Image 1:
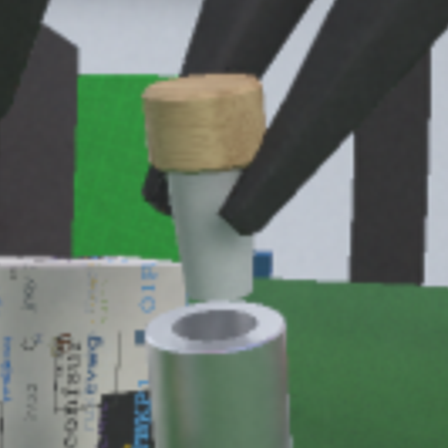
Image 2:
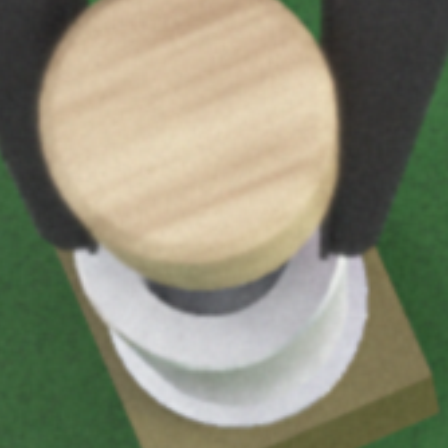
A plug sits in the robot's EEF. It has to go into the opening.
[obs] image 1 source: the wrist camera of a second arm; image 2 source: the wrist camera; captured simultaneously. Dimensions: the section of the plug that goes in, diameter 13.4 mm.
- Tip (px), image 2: [226, 219]
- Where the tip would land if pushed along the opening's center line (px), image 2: [232, 234]
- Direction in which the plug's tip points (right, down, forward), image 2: [-0.02, 0.04, 1.00]
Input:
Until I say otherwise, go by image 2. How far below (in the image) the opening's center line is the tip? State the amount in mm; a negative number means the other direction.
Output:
0.0
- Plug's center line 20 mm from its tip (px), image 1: [209, 170]
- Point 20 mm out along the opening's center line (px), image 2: [187, 182]
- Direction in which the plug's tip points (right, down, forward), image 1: [0.12, 0.95, 0.30]
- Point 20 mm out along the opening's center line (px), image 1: [205, 207]
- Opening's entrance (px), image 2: [209, 234]
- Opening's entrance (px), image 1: [214, 324]
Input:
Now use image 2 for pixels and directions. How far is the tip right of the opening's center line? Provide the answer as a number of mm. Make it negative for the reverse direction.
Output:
1.9
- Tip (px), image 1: [219, 290]
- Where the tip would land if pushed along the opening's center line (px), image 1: [222, 327]
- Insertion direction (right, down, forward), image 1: [0.12, 0.95, 0.30]
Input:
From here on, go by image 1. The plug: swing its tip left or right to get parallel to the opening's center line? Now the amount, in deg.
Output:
0.0°
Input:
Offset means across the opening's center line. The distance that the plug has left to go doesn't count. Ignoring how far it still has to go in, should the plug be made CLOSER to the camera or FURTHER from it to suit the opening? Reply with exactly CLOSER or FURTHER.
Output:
FURTHER
